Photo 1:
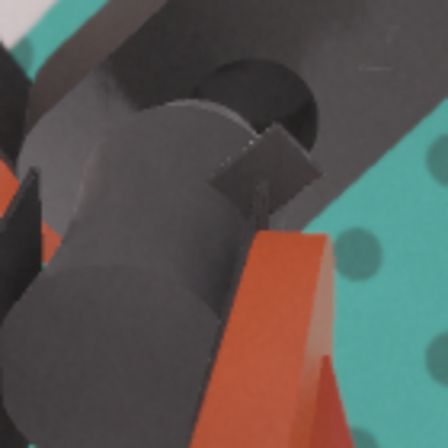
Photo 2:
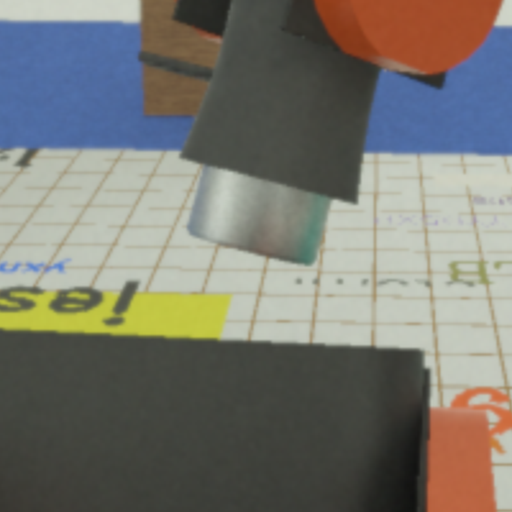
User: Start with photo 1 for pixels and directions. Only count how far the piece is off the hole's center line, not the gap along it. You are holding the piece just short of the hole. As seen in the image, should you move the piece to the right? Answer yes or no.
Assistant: Yes

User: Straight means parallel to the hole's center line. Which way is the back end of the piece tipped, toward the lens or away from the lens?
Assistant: Away from the lens

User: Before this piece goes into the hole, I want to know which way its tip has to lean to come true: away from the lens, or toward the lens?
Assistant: Away from the lens

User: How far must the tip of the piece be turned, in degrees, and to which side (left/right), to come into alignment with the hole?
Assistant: 14 degrees, left

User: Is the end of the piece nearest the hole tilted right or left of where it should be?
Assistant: right

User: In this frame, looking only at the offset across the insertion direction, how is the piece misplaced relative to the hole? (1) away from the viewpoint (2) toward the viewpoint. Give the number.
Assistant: 2

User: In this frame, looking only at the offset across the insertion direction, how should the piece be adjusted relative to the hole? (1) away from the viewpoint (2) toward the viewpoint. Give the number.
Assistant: 1

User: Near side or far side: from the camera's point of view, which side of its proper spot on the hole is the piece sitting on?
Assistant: Near side
